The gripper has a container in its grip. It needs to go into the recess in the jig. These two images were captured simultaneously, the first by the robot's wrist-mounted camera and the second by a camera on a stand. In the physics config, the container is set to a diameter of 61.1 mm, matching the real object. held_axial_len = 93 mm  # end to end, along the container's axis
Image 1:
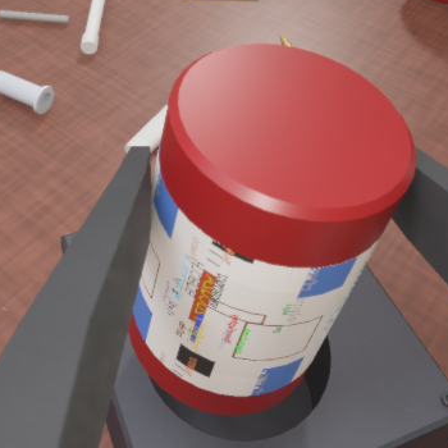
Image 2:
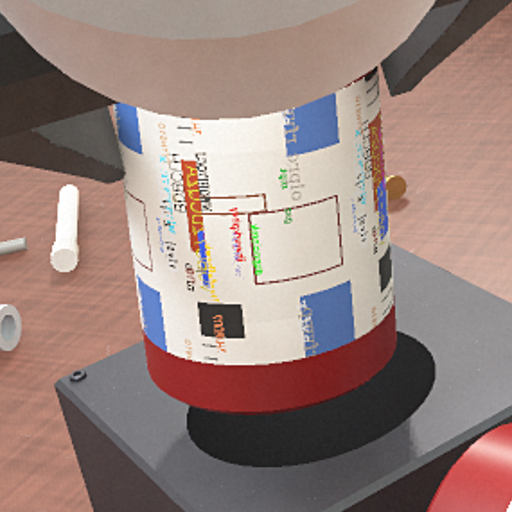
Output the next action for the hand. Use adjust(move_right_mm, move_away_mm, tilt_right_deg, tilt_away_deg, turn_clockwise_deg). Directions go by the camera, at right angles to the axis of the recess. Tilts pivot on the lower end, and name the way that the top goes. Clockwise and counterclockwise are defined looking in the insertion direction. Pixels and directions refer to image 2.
adjust(6.8, 0.4, -7, 0, 0)
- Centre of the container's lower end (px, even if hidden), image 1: (219, 322)
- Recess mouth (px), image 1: (236, 342)
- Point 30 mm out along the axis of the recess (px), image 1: (244, 292)
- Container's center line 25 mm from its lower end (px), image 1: (235, 278)
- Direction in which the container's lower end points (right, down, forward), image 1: [-0.16, 0.77, 0.62]
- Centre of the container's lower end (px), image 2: (273, 354)
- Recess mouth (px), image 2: (311, 391)
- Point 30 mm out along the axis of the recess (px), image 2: (285, 286)
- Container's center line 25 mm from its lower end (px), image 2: (264, 262)
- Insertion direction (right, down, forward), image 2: [0.17, 0.92, 0.34]
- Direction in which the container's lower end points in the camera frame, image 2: [0.05, 0.95, 0.31]
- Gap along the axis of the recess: 13 mm
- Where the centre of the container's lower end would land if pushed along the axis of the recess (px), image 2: (285, 399)
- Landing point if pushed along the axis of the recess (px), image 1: (216, 343)

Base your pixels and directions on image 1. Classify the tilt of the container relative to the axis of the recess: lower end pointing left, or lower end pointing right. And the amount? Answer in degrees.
7 degrees left

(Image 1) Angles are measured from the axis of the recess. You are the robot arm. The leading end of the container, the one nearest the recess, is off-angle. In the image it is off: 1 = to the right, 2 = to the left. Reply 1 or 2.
2
